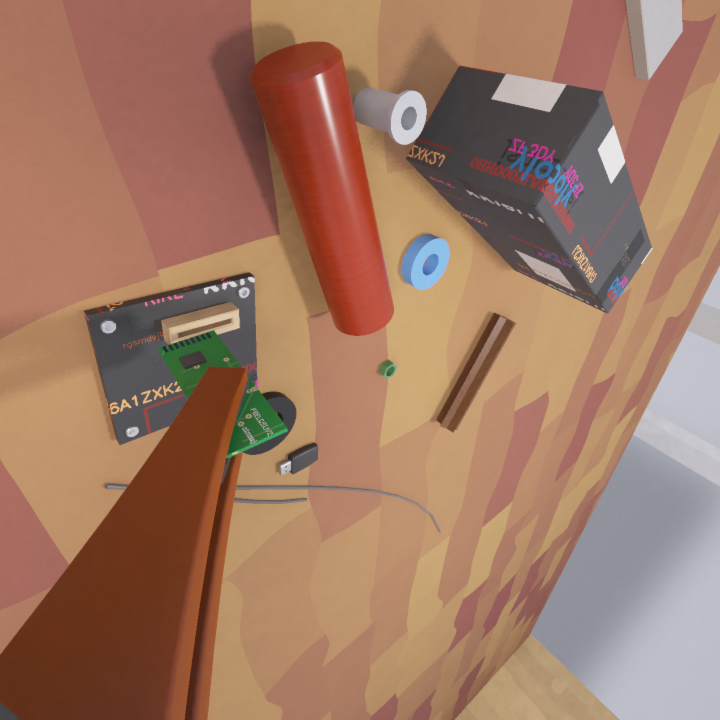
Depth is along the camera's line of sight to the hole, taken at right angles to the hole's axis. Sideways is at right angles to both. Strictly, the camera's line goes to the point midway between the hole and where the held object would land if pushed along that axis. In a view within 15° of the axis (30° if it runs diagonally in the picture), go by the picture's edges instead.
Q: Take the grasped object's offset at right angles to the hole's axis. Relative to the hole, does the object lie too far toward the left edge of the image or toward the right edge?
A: It lies too far toward the left edge.

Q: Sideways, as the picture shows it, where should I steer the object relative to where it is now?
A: Further right

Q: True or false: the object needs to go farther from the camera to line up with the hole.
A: True

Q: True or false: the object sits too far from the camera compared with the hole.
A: False

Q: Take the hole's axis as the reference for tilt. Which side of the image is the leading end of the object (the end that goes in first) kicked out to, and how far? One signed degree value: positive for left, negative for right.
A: -6°

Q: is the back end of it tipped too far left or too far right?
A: left

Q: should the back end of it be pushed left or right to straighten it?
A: right

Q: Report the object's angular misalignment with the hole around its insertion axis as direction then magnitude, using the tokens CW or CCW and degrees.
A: CCW 5

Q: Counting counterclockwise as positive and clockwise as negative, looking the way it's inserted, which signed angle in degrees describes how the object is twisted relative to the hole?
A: 5°
